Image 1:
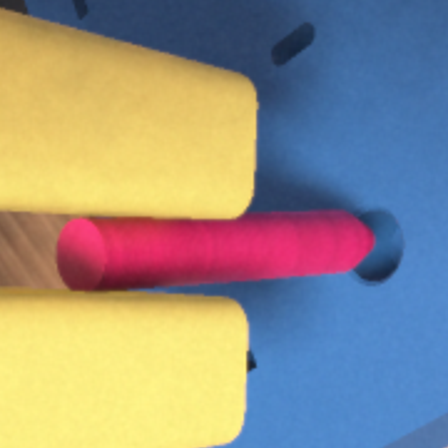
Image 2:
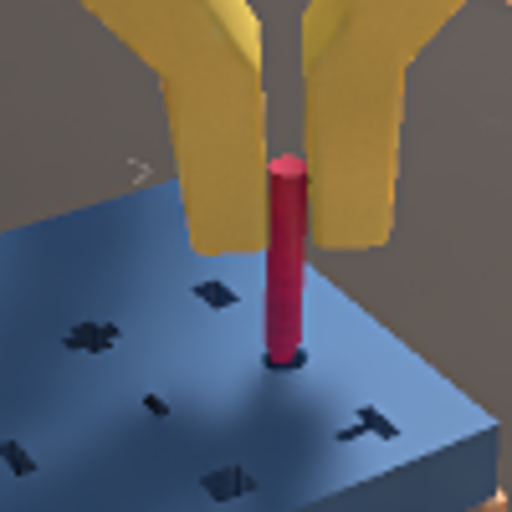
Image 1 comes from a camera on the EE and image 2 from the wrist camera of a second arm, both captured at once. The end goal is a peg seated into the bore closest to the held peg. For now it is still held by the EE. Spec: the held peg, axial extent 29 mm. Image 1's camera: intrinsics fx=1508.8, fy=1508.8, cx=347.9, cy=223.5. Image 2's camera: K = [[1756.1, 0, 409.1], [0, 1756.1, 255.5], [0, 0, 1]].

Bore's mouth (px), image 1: [371, 245]
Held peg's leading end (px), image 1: [362, 240]
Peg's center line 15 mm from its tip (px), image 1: [232, 247]
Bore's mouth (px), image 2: [284, 357]
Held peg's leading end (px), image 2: [281, 359]
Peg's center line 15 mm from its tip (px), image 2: [285, 263]
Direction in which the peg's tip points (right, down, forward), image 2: [-0.07, 0.84, 0.53]
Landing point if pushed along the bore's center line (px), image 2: [281, 360]
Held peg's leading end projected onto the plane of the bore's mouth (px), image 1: [364, 240]

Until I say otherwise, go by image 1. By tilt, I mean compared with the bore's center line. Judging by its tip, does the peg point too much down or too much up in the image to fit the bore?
up

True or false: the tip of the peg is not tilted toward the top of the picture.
False

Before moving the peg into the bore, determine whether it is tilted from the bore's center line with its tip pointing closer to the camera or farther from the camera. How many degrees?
1° closer

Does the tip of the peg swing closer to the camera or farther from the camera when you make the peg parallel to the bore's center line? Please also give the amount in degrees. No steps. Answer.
1° farther

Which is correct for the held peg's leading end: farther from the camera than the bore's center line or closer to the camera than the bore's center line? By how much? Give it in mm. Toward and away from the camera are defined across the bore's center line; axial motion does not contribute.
1 mm farther

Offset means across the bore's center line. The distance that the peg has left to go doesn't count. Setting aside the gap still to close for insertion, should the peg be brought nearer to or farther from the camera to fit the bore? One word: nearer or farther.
nearer

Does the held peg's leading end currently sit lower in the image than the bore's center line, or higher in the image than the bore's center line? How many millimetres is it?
0 mm

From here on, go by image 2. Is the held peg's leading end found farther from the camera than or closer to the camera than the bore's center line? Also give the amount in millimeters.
1 mm closer

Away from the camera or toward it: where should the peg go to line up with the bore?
Away from it

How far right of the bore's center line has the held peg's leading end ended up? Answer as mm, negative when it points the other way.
0

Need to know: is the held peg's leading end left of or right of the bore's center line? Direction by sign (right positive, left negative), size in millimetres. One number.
0
